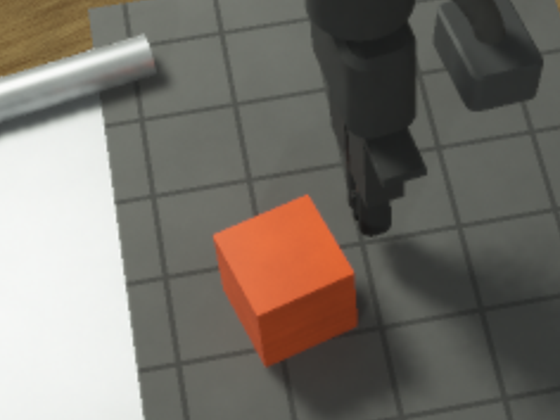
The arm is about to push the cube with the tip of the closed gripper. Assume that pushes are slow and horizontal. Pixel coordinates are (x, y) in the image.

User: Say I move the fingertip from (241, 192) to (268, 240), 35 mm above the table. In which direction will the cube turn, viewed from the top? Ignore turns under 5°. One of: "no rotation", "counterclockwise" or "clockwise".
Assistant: no rotation
